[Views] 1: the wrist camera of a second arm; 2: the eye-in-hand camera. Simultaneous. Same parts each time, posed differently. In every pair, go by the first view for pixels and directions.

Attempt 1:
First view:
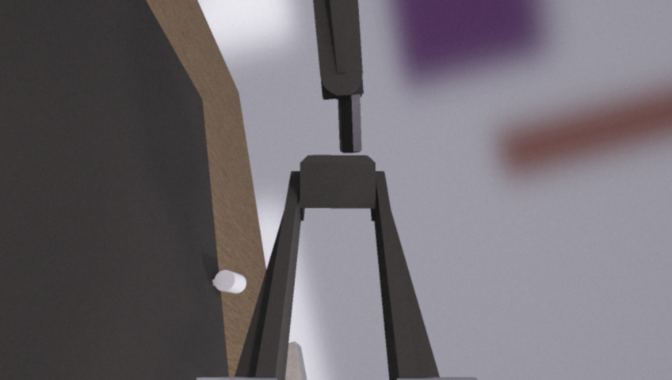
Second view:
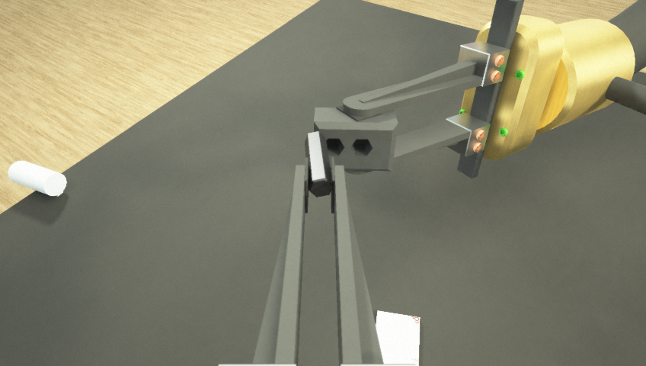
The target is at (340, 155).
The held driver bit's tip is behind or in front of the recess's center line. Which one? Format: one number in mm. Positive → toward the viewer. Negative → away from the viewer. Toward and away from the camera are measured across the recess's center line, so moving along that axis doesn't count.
-8.2

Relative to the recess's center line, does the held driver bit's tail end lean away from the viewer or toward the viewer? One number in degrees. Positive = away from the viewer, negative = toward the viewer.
-6

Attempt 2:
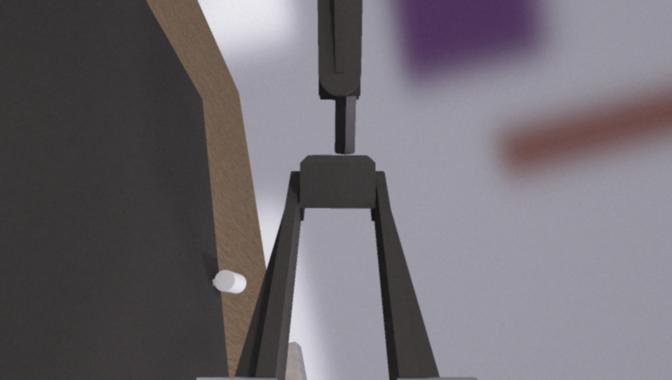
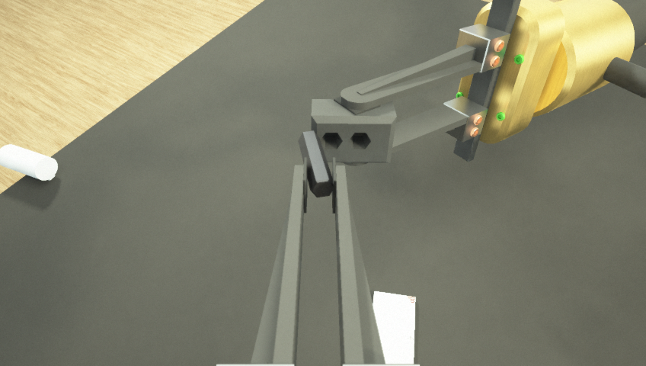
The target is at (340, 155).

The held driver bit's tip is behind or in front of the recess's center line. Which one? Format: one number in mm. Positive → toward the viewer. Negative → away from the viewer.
-9.9

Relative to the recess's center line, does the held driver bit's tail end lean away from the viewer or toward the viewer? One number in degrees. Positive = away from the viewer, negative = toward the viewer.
-10

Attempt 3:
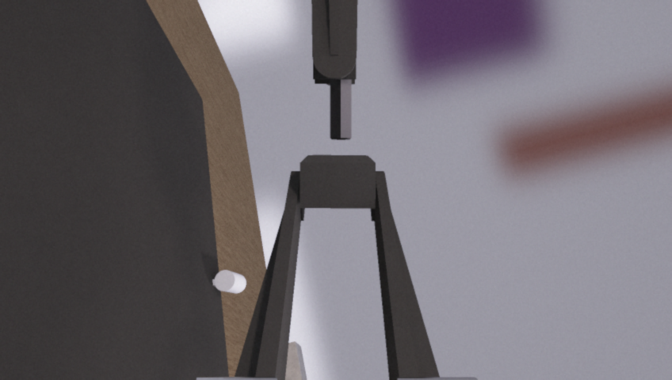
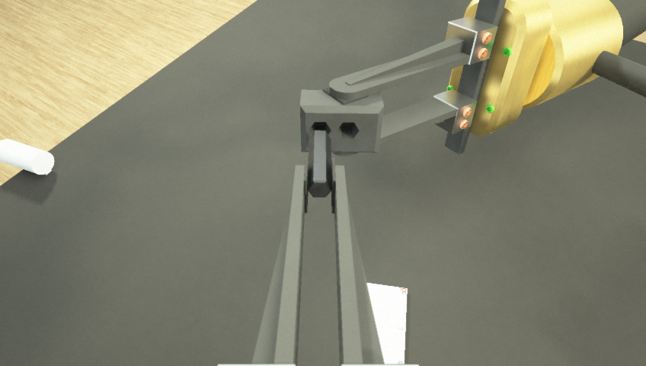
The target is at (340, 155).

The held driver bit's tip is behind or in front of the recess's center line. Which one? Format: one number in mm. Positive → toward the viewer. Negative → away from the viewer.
0.0

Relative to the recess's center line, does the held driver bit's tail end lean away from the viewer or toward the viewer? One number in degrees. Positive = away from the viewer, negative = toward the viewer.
0

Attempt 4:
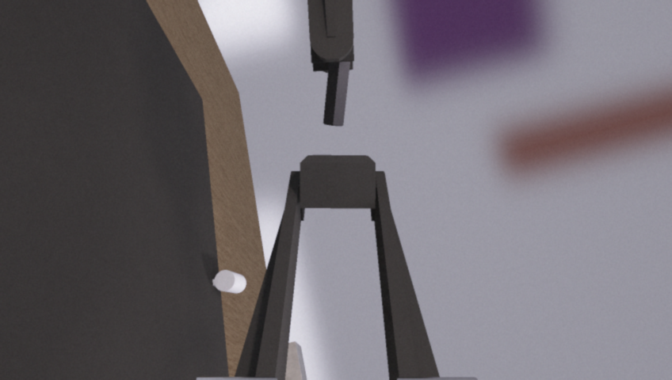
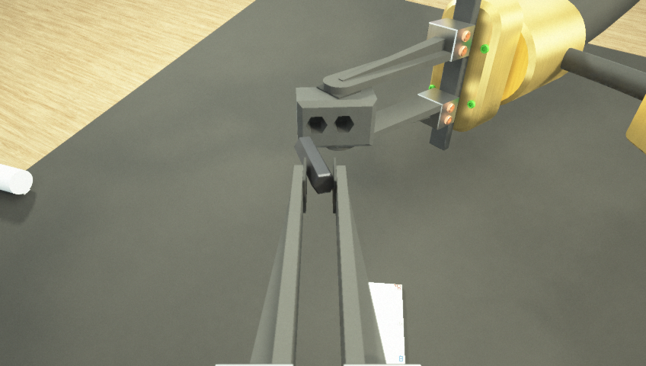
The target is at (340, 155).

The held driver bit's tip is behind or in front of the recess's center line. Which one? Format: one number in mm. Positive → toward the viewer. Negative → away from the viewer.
-6.2

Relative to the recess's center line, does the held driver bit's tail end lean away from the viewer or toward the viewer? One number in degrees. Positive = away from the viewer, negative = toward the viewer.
-10

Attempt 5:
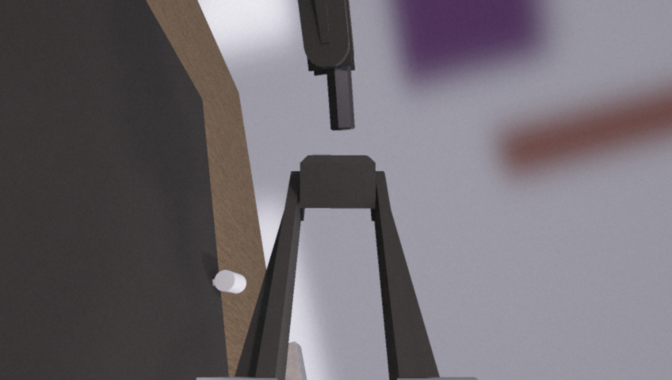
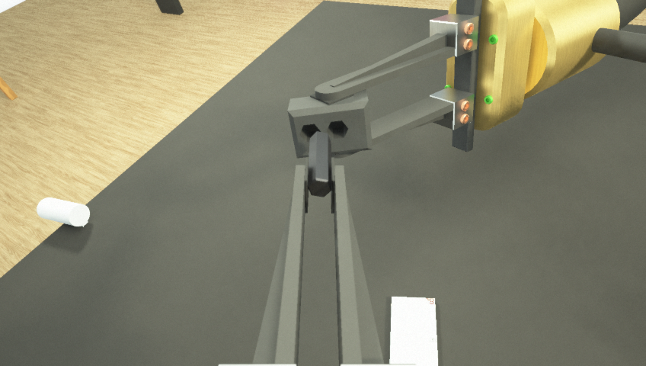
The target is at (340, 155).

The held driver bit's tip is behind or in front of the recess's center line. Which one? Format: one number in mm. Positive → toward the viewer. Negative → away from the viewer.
5.0

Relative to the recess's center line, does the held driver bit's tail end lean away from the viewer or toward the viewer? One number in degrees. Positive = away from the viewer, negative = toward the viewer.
0

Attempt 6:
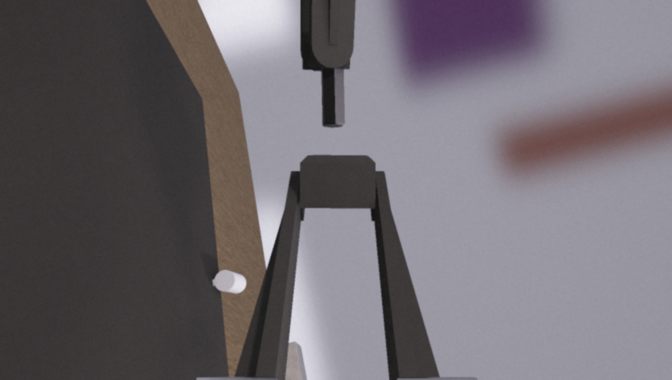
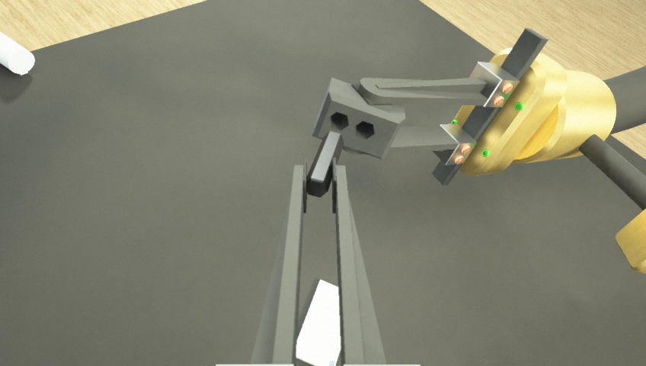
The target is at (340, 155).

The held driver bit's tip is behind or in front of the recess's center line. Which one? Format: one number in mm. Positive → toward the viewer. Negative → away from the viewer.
-0.3

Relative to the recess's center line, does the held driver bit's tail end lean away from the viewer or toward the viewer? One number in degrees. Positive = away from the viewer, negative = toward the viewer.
7
